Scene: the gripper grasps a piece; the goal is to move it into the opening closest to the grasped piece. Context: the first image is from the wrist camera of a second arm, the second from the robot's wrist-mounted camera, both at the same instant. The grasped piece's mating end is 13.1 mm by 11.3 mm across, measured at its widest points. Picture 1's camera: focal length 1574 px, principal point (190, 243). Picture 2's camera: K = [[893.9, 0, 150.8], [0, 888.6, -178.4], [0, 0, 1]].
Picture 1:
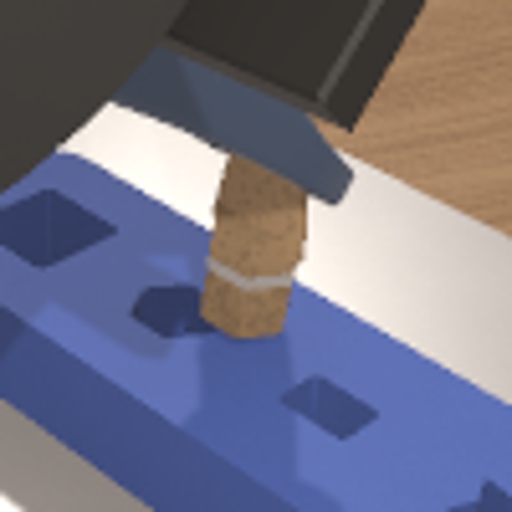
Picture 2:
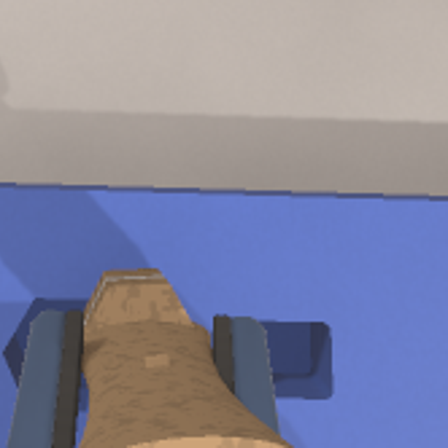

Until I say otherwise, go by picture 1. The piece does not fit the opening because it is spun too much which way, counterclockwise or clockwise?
counterclockwise

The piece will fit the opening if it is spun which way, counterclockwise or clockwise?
clockwise

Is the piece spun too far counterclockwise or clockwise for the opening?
Counterclockwise

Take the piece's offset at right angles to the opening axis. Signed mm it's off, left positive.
-9 mm

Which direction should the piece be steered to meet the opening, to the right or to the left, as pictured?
It should be steered to the left.

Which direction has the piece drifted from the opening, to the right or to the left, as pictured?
It has drifted to the right.

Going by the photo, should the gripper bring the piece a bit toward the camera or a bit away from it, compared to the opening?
A bit away from the camera, 2 mm.

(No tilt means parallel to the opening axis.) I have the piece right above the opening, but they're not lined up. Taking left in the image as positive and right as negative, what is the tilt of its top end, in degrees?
-2°

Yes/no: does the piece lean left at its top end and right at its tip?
no
